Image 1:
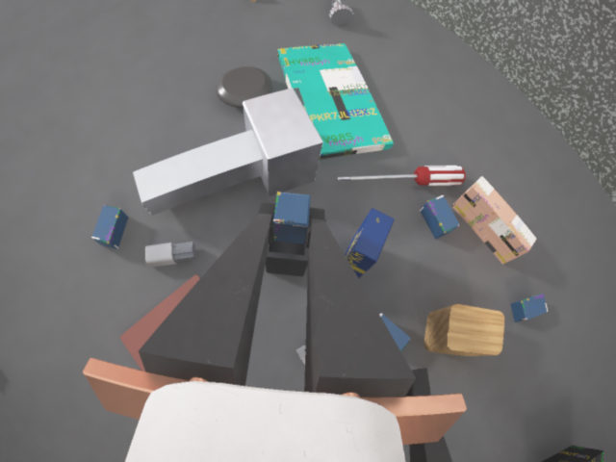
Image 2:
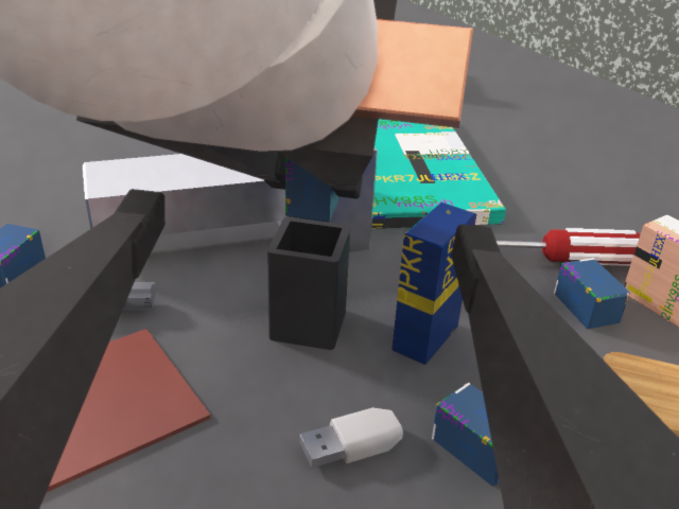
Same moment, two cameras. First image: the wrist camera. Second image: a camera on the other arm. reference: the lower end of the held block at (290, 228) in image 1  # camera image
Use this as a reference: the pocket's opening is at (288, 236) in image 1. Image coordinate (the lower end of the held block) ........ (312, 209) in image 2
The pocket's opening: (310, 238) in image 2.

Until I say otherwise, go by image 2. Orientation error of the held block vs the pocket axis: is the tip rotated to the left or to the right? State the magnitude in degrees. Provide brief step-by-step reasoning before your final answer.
Tip at (312, 209)
10 mm back along its center line: (312, 186)
If it were straight, that would be at (312, 186)
The difference has a component of 0.0 px to the right
At about 2.65 px/mm, that's 0.0 / 2.65 = 0.0 mm
Its top leans asin(0.0 / 10) = 0° that way
Answer: 0°
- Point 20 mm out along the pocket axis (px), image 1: (289, 224)
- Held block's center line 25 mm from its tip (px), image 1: (292, 211)
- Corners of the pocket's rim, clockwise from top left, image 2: (290, 220), (342, 228), (331, 256), (276, 248)
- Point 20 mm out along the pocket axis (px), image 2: (311, 193)
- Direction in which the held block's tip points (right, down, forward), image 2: [-0.04, 0.83, 0.55]
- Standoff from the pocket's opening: 12.9 mm
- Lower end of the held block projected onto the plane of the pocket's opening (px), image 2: (311, 238)
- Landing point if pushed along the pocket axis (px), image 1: (289, 236)
